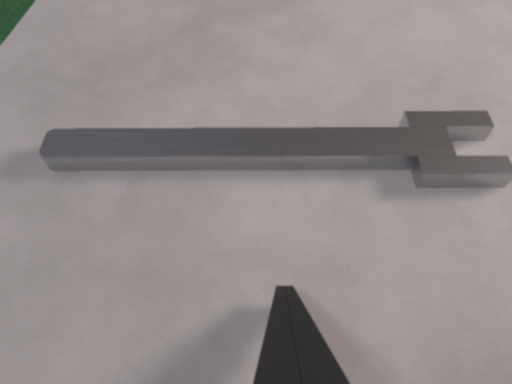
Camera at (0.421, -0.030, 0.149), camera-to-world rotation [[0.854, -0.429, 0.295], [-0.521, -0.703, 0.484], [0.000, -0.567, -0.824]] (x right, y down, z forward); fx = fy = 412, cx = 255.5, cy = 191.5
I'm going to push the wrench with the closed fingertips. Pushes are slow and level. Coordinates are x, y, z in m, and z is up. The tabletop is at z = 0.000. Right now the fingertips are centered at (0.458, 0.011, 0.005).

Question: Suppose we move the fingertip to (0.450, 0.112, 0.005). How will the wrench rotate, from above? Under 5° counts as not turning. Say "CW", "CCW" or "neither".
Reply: CW

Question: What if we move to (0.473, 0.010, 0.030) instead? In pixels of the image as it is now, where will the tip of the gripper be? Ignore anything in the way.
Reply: (328, 244)

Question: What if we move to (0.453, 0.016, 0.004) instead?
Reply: (266, 288)
